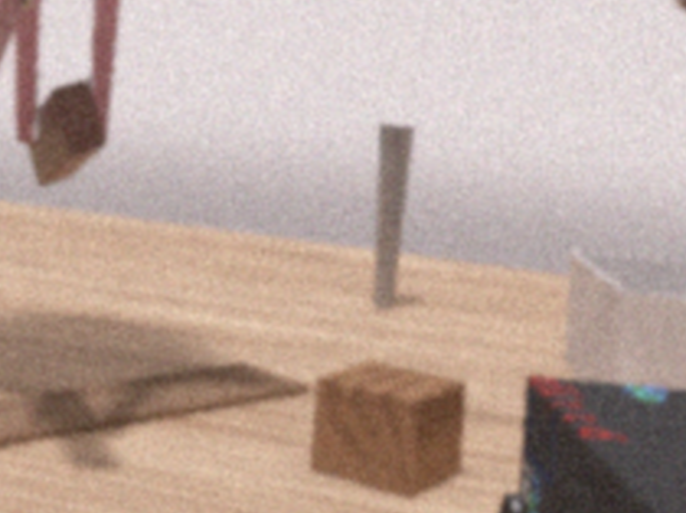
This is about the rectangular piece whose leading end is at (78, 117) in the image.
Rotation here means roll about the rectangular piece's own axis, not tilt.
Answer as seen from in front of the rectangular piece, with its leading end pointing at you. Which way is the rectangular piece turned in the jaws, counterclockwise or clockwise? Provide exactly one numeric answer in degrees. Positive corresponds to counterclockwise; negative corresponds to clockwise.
19
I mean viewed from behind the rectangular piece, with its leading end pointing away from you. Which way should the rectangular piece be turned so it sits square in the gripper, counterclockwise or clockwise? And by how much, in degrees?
counterclockwise, 19°
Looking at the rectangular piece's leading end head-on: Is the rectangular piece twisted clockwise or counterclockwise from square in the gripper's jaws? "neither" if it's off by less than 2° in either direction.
counterclockwise
